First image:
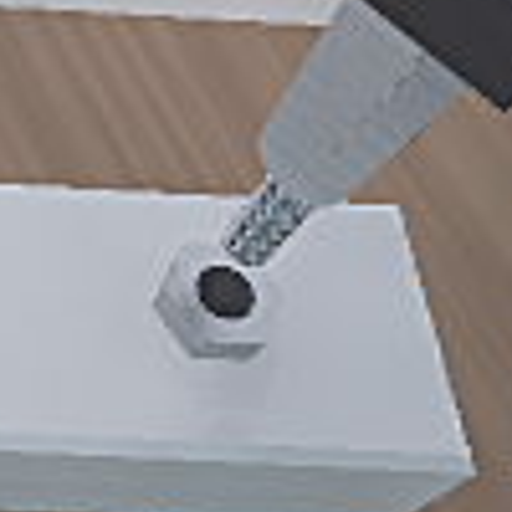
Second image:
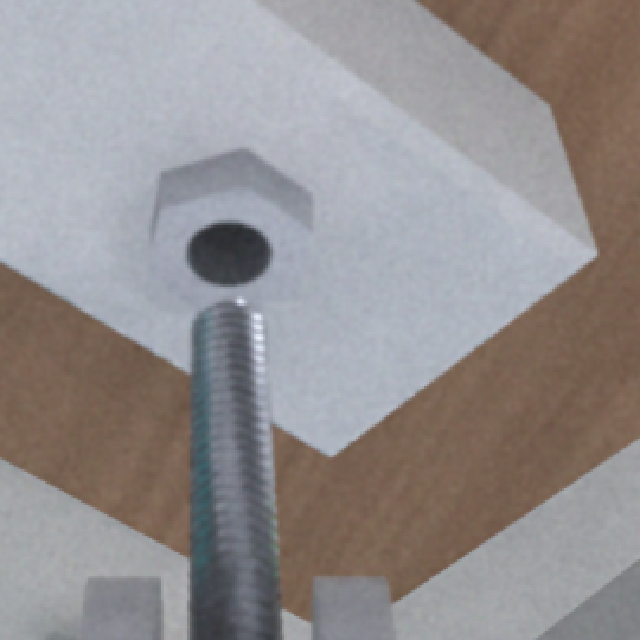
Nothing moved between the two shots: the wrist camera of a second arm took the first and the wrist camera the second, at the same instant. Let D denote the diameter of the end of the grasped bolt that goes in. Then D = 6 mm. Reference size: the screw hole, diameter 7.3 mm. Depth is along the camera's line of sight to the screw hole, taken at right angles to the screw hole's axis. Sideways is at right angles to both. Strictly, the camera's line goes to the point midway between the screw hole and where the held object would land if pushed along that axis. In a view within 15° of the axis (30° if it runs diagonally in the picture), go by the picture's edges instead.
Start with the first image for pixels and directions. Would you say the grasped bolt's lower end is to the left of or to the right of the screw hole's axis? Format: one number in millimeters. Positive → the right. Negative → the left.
-1.8
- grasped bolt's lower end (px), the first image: (244, 245)
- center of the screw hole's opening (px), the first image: (225, 292)
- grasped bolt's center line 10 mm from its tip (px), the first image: (279, 206)
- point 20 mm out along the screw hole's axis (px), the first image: (290, 218)
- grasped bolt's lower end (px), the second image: (228, 322)
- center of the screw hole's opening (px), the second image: (229, 254)
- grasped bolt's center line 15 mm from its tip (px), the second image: (232, 478)
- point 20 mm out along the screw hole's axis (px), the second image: (227, 438)
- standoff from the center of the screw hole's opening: 10.1 mm
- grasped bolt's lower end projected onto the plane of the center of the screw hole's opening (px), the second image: (229, 237)
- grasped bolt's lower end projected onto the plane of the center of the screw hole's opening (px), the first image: (213, 281)
